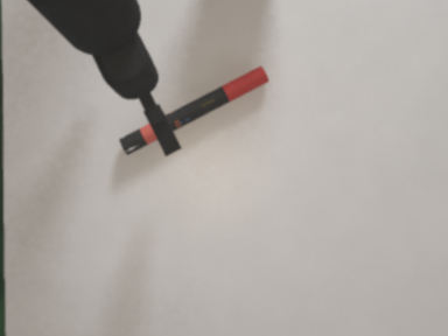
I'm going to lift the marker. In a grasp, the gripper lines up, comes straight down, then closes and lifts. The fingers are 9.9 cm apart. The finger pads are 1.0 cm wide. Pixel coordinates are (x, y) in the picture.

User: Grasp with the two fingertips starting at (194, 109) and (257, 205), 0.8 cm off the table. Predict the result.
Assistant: A finger hits the marker on the way in.
